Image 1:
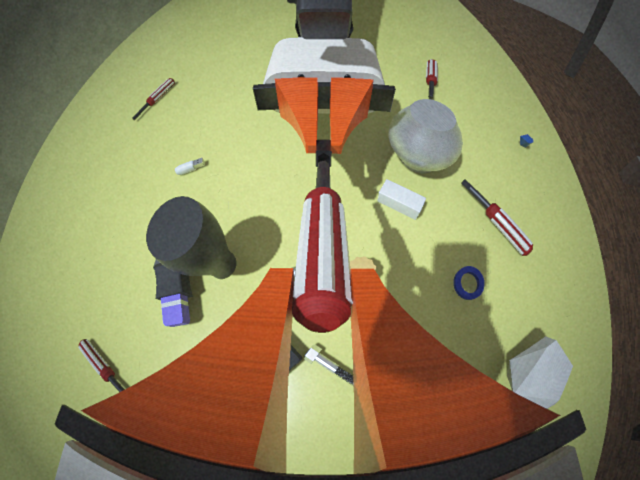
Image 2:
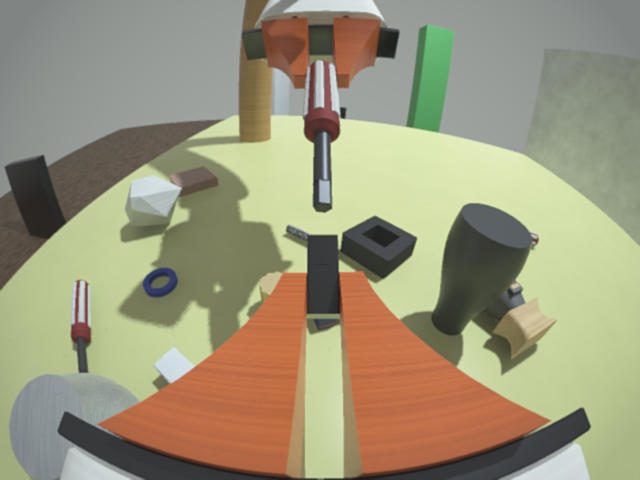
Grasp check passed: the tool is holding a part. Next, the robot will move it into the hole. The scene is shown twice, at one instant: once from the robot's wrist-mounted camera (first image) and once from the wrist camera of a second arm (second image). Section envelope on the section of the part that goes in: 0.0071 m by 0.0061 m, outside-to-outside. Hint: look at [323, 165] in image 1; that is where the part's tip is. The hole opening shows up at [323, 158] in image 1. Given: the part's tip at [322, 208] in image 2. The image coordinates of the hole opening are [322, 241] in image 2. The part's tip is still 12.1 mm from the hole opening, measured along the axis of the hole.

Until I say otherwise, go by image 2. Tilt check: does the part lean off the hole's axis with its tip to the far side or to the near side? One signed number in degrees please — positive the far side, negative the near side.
-2

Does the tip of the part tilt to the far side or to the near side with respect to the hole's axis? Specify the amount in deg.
near side, 2°

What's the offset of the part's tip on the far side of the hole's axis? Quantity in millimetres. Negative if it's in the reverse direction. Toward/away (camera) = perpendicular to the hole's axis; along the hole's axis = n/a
-0.4
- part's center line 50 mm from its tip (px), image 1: [322, 217]
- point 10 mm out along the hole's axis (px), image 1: [323, 165]
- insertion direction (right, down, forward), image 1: [0.01, -0.60, 0.80]
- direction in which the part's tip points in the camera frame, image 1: [0.01, -0.63, 0.78]
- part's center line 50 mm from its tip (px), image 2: [321, 117]
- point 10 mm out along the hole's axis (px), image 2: [322, 214]
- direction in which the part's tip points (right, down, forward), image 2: [0.00, 0.89, -0.45]
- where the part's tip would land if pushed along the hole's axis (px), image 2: [323, 241]
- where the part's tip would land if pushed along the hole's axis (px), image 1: [323, 158]

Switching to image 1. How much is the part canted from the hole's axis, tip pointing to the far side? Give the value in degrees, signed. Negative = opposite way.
-2

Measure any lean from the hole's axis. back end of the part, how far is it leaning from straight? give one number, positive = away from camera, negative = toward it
+2°
